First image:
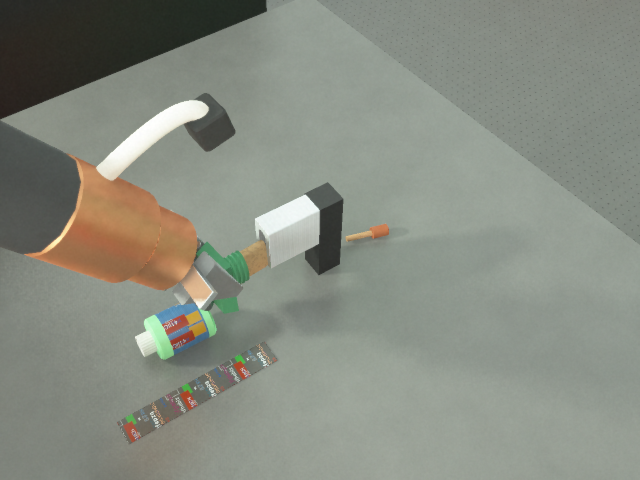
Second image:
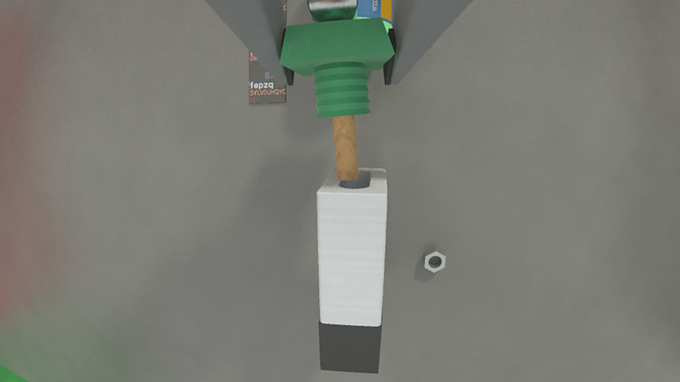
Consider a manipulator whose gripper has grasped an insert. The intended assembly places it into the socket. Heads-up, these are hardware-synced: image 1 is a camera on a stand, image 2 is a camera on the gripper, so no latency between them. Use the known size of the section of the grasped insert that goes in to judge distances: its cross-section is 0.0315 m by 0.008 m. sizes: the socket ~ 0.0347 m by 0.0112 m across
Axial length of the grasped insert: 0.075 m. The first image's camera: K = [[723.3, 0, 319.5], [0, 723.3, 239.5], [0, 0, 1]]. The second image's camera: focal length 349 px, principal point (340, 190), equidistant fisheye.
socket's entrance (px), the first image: (262, 244)
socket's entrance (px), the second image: (356, 178)
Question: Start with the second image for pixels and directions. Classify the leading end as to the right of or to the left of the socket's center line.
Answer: left
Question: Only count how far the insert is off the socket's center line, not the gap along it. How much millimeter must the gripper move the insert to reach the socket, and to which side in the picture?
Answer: 3 mm to the right
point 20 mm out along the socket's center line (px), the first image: (242, 254)
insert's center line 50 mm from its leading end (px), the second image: (338, 49)
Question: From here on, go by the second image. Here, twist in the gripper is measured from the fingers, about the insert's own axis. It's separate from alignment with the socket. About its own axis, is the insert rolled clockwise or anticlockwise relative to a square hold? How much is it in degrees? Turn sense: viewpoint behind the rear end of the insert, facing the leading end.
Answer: clockwise, 2°
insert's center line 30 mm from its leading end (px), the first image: (236, 269)
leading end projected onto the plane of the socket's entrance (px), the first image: (265, 252)
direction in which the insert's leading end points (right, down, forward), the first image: [0.78, -0.47, 0.42]
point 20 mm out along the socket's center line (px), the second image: (356, 127)
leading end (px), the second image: (348, 172)
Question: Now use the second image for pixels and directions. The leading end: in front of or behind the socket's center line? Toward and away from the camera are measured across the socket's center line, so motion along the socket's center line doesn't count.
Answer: behind
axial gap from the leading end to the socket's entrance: 1 mm
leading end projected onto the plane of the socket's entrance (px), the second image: (348, 174)
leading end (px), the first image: (264, 252)
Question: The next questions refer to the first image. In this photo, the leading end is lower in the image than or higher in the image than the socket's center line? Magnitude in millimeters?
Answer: lower, 7 mm
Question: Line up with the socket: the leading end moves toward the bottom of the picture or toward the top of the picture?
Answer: up
